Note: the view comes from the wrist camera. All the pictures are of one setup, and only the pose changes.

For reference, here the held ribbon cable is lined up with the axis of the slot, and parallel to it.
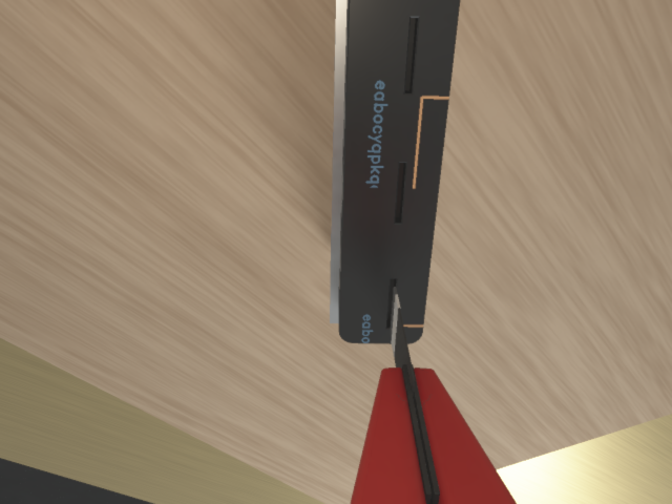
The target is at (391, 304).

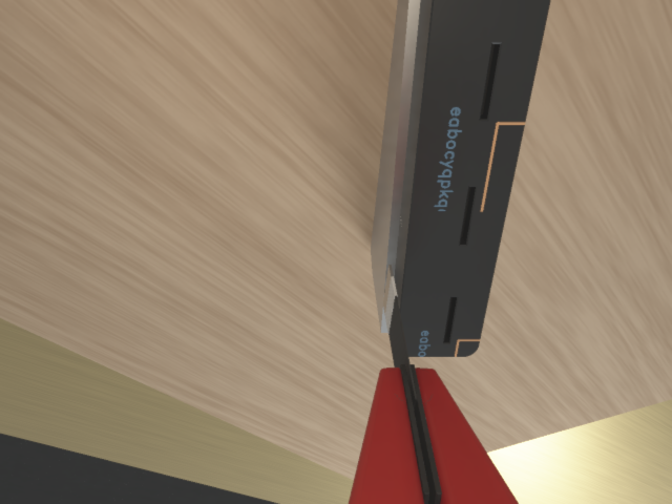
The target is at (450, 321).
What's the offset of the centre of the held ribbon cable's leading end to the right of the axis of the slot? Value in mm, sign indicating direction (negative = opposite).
-13.5
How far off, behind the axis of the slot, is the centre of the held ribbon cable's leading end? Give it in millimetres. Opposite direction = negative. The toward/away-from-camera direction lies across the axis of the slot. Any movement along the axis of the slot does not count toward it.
-17.8
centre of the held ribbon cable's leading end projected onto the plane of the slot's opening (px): (386, 280)

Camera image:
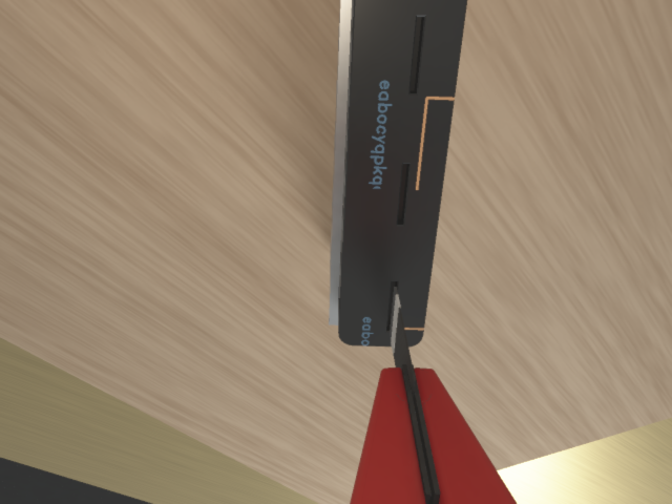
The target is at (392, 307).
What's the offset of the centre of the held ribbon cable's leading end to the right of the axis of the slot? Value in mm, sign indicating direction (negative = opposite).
0.0
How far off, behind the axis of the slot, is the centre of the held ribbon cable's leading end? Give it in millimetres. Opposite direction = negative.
0.2
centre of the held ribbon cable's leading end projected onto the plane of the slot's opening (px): (392, 307)

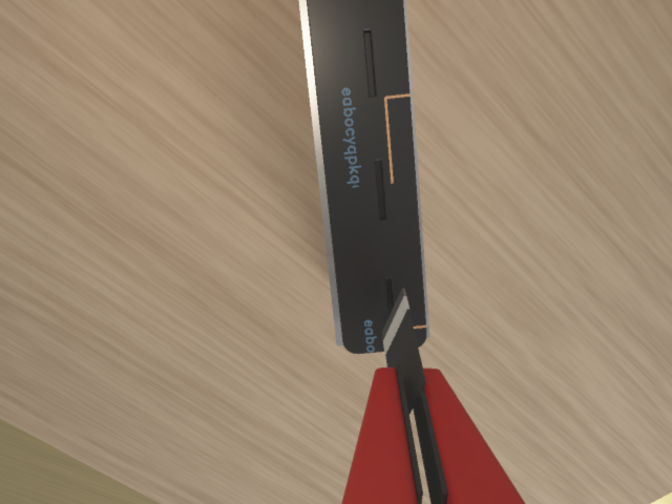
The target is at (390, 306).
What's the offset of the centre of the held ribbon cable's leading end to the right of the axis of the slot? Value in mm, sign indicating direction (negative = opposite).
0.3
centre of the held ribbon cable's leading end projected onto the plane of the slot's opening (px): (391, 306)

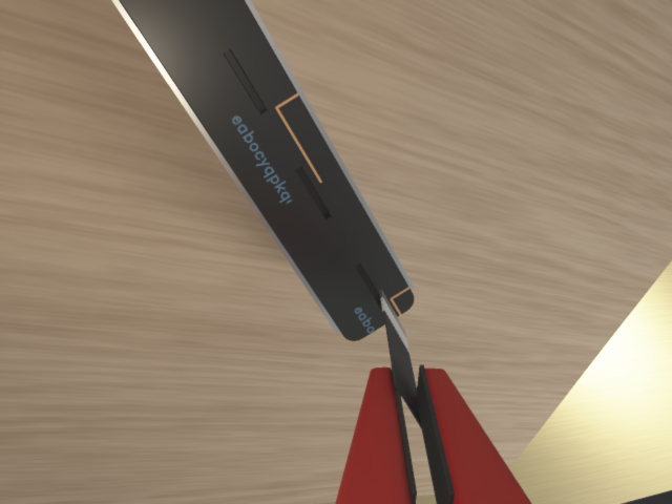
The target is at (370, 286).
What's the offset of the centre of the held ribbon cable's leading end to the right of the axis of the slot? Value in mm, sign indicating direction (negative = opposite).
3.2
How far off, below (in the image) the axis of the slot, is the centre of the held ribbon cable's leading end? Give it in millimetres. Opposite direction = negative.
2.8
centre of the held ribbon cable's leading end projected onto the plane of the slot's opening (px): (381, 295)

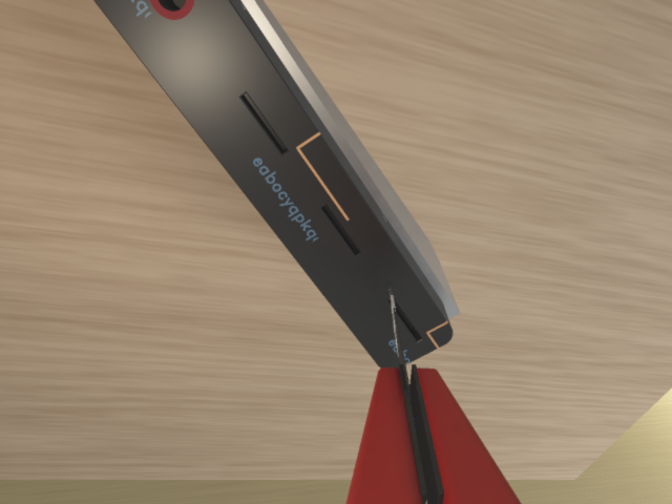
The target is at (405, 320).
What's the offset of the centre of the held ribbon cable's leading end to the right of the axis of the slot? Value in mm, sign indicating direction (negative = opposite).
-2.7
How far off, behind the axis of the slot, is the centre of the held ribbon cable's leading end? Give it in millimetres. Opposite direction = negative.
-4.4
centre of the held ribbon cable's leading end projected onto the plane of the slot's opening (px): (392, 309)

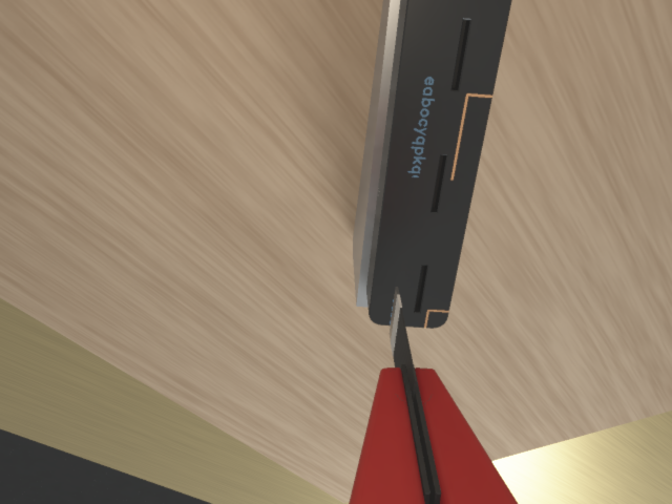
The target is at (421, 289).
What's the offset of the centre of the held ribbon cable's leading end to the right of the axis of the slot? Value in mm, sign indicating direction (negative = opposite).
-8.6
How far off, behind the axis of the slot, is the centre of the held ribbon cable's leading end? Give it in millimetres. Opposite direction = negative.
-3.0
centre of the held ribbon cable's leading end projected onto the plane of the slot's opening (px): (389, 287)

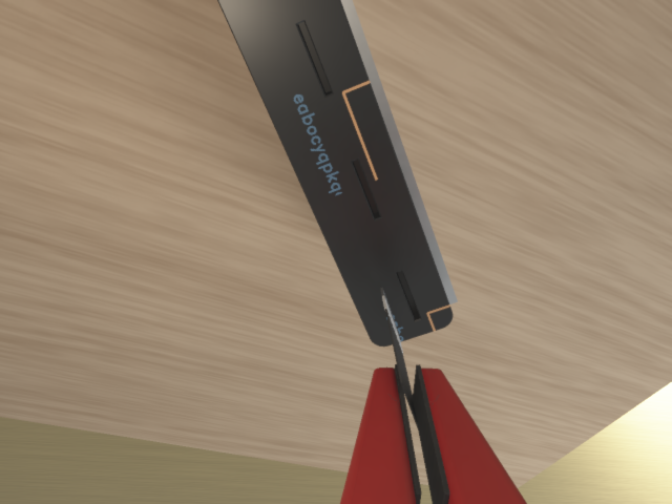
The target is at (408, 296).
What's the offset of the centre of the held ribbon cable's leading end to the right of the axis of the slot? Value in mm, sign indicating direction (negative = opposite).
-5.6
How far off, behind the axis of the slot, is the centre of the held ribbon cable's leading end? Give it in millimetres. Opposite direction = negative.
2.7
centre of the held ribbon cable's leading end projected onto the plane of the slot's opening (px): (389, 309)
